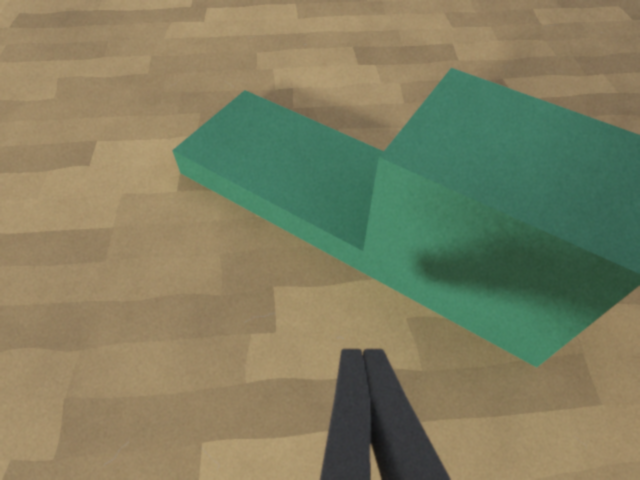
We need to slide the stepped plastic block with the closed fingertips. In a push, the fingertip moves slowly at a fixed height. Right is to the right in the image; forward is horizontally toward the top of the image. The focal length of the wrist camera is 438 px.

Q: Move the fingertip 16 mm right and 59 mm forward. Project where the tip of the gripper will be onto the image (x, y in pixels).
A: [406, 171]

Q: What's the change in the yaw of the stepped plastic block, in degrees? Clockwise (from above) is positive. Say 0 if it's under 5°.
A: 16

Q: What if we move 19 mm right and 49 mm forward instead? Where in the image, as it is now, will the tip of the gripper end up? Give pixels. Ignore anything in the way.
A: [420, 197]

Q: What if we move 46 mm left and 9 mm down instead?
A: [159, 381]

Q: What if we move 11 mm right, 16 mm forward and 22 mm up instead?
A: [422, 252]
